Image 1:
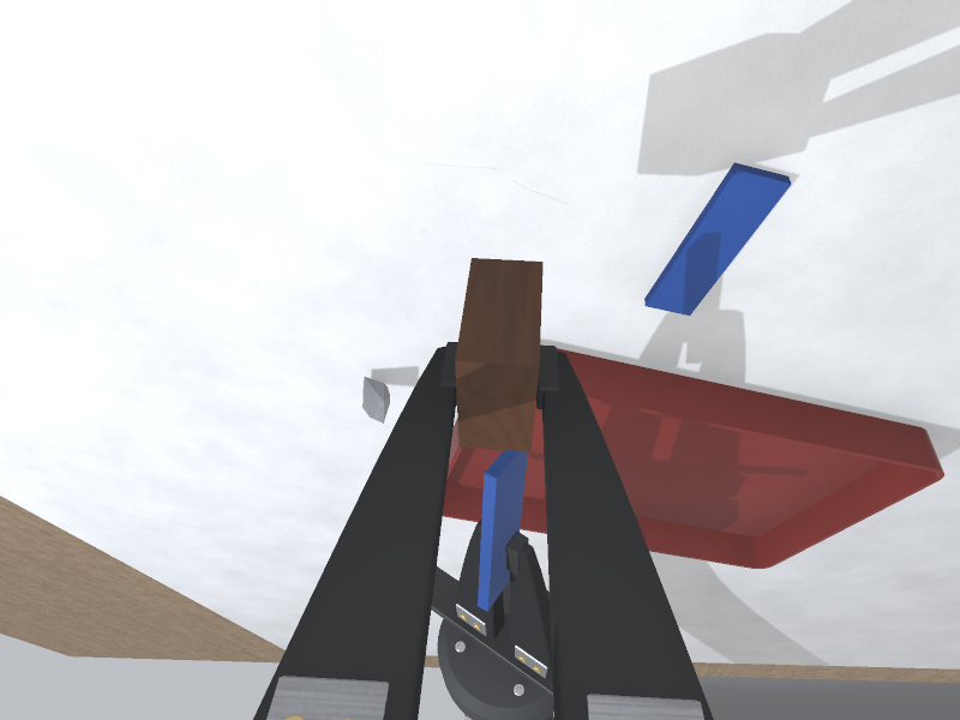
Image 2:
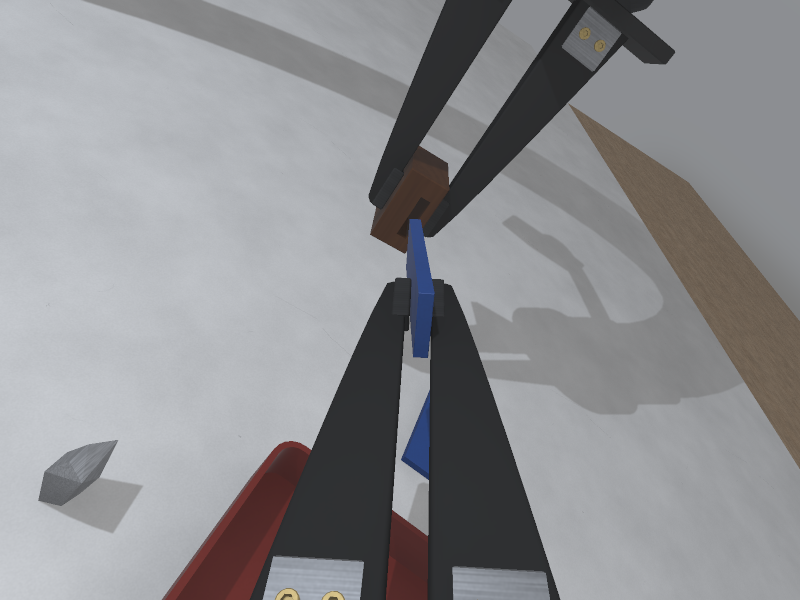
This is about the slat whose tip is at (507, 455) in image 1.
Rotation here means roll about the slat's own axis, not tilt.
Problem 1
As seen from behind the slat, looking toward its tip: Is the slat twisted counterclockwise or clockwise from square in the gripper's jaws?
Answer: Clockwise

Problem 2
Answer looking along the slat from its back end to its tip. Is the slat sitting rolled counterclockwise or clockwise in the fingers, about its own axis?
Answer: Clockwise

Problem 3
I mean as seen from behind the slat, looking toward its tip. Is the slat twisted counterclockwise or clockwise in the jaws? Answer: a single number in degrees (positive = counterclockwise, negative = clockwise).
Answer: -2.5

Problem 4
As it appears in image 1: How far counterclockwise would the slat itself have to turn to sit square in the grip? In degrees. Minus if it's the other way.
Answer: -2.5
